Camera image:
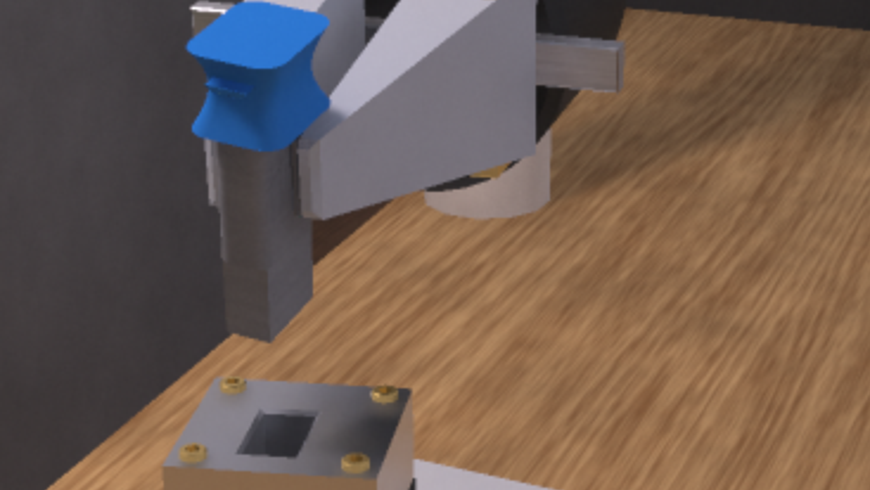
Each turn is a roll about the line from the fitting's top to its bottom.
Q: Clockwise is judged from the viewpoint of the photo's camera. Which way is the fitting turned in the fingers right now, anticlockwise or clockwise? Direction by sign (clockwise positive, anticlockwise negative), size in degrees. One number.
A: +5
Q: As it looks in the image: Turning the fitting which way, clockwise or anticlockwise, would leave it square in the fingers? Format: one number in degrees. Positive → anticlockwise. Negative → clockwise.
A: +5
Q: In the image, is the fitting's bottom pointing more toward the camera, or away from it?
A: Away
